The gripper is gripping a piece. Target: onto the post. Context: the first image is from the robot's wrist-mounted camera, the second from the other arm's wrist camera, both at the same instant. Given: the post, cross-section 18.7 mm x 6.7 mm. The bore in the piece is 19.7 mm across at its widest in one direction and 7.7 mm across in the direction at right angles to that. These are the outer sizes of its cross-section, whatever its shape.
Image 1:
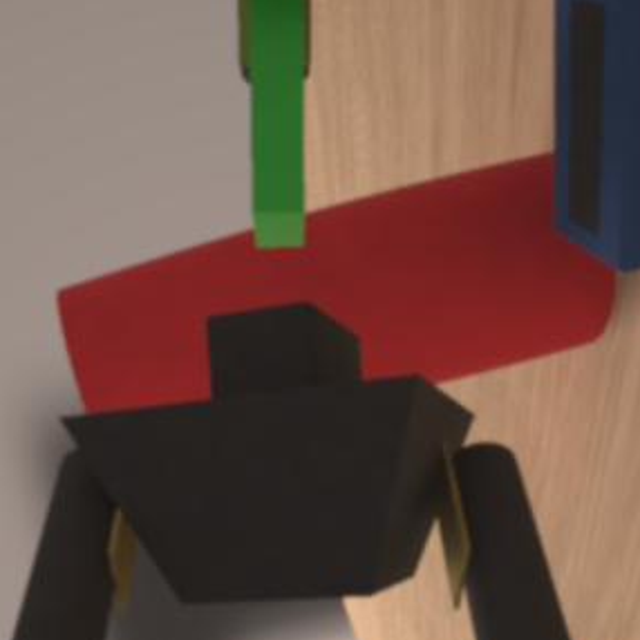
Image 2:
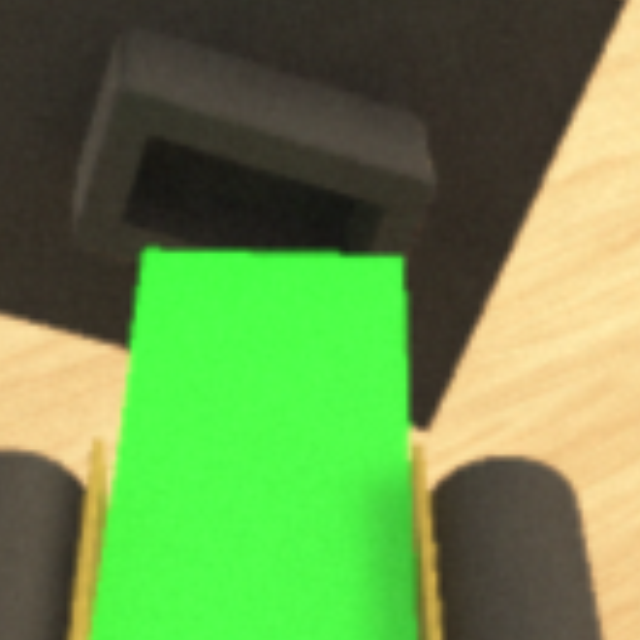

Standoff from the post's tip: 13.1 mm
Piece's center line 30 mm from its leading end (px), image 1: (303,546)
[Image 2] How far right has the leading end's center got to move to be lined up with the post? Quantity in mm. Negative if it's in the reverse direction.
1.8
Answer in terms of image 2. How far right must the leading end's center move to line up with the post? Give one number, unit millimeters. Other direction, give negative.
1.8
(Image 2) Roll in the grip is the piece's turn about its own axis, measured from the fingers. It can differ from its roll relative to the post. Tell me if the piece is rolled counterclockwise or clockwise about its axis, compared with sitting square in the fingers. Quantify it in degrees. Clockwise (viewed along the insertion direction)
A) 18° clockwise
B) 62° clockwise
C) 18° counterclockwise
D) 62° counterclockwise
C
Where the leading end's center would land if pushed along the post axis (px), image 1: (287,227)
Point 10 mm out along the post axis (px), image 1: (279,306)
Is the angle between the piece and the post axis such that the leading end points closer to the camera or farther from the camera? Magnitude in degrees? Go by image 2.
Closer, 4°
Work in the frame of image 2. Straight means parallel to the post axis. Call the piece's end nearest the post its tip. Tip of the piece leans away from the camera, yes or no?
No
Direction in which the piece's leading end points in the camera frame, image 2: [0.04, 0.65, -0.76]
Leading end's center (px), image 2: (253,214)
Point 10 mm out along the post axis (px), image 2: (276,223)
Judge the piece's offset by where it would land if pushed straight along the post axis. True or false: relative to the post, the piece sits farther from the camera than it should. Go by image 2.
True
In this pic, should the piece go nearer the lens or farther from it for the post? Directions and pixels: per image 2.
Nearer
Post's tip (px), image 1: (279,230)
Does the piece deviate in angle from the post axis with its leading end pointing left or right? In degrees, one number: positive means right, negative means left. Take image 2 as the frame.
4
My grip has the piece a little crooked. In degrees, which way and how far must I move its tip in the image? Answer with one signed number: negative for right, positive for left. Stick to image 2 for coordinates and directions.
4°
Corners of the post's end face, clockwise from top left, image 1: (251,212), (305,212), (302,246), (256,246)
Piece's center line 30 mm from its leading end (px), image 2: (242,61)
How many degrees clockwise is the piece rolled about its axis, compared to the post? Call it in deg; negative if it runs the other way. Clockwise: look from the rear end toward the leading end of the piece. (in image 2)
-18
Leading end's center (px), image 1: (288,327)
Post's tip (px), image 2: (272,293)
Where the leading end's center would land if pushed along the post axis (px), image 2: (247,306)
